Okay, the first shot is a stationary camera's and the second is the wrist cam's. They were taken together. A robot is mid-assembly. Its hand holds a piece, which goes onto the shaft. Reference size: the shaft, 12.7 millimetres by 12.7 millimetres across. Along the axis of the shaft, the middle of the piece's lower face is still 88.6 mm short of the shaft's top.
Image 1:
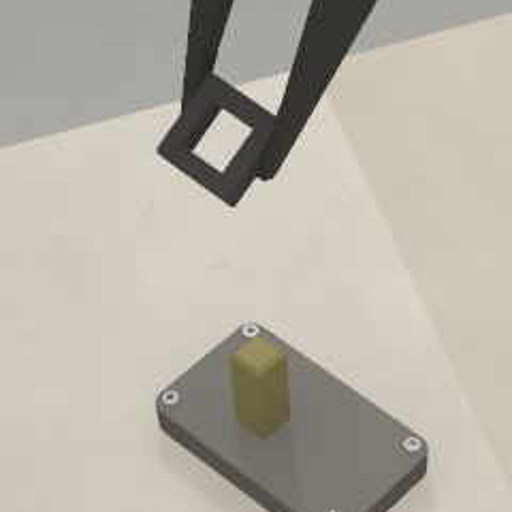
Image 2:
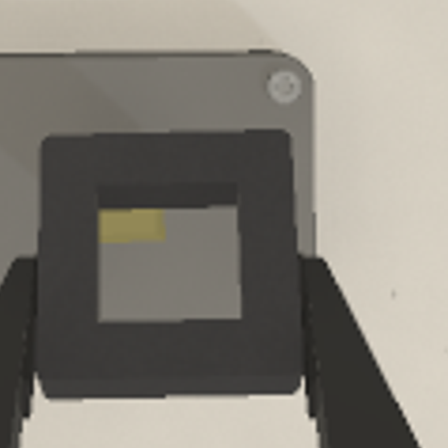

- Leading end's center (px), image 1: [226, 144]
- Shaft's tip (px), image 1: [257, 352]
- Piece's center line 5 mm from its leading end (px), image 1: [219, 138]
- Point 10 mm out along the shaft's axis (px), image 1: [255, 331]
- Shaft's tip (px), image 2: [122, 200]
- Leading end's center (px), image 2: [169, 274]
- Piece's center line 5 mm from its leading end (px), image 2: [168, 255]
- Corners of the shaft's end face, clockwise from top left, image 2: [89, 167], [155, 166], [156, 233], [89, 234]
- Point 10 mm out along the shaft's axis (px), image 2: [126, 210]
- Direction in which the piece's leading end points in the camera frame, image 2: [0.02, 0.50, 0.87]
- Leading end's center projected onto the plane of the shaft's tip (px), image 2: [122, 168]
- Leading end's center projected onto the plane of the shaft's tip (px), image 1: [246, 361]
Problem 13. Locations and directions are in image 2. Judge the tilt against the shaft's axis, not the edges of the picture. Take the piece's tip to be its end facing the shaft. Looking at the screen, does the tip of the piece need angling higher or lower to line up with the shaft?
Higher
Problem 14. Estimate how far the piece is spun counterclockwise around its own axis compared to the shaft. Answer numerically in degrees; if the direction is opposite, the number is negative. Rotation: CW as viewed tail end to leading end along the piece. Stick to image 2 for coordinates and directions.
0
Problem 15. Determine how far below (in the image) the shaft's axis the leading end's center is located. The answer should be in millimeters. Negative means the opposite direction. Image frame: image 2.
-4.8
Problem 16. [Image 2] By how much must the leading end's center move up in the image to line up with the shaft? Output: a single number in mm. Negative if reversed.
-4.8
